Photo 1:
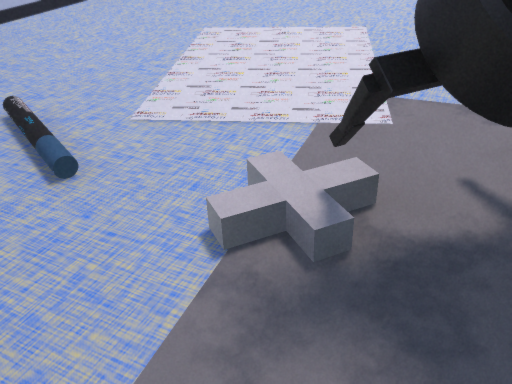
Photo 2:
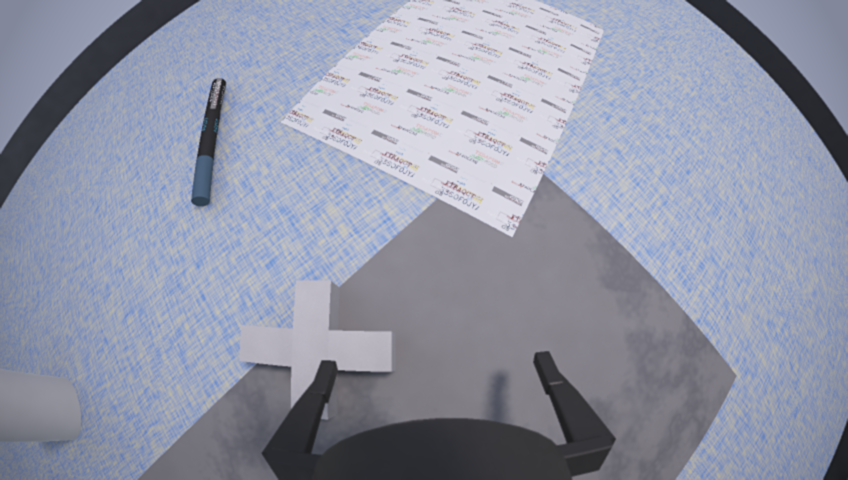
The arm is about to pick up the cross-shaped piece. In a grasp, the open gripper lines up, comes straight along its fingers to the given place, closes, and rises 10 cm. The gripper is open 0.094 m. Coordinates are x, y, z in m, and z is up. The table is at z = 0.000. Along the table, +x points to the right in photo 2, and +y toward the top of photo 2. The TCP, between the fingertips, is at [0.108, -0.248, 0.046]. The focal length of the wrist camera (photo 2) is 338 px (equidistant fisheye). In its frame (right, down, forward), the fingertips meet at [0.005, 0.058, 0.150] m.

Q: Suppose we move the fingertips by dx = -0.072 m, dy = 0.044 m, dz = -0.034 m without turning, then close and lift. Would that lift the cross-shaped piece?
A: Yes

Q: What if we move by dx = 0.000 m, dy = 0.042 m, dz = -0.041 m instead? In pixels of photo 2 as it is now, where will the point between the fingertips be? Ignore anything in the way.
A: [434, 293]

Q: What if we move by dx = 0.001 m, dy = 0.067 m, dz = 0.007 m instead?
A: [436, 225]

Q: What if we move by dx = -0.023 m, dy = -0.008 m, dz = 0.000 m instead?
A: [387, 380]

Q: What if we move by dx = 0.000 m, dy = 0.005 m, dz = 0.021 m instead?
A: [435, 354]

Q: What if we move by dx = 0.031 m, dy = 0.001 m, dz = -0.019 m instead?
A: [494, 359]

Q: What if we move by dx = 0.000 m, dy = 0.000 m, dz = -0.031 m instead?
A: [435, 363]

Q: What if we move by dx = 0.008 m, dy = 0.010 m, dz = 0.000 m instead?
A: [451, 344]

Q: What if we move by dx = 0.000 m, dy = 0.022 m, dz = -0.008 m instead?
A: [435, 320]
